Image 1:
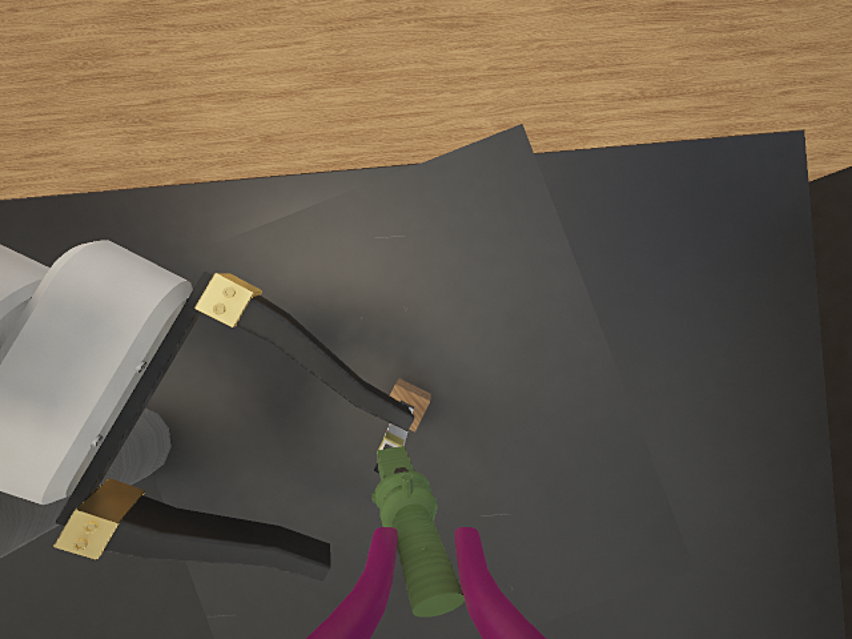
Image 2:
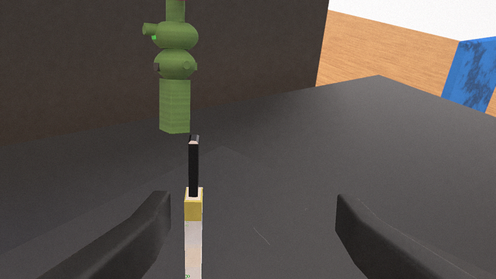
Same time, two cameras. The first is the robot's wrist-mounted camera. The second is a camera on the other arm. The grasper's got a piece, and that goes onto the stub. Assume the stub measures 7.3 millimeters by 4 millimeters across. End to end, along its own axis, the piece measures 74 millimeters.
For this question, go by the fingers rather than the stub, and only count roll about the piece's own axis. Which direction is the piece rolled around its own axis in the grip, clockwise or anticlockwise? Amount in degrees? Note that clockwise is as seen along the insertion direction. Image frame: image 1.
3° anticlockwise

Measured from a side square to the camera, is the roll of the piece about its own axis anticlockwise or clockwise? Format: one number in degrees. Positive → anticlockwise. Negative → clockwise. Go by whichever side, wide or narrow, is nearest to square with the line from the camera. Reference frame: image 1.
-13

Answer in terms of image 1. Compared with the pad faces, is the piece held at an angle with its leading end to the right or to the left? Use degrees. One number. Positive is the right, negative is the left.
-14

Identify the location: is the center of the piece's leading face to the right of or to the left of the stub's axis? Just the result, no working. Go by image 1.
Right

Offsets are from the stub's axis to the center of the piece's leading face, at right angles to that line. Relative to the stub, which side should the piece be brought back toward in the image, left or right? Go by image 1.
Left

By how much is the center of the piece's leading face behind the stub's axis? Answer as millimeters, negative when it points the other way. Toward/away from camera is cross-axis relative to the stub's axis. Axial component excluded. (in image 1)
-8

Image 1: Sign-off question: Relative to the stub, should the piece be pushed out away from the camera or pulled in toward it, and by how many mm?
Out away from the camera, 8 mm

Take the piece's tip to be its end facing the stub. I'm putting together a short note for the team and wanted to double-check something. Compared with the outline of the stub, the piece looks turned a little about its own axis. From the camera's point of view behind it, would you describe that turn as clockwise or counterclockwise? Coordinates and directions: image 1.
Counterclockwise

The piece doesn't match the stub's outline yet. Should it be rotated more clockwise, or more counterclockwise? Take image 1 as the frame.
It should be rotated more clockwise.

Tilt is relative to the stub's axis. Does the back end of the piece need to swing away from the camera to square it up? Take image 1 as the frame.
No

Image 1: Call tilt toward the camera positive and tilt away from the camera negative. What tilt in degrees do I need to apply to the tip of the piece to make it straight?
-2°
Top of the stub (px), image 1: (383, 471)
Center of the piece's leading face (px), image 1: (391, 457)
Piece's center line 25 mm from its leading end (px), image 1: (401, 489)
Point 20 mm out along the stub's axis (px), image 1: (375, 492)
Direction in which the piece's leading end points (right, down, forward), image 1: [-0.23, -0.12, 0.96]
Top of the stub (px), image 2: (193, 137)
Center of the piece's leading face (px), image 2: (174, 131)
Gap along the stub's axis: 2 mm
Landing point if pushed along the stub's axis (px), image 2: (174, 136)
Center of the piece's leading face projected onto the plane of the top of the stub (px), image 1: (392, 455)

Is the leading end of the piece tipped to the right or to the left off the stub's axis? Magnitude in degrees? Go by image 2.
1° left

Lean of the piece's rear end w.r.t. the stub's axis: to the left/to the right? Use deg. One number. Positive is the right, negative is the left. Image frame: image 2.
1
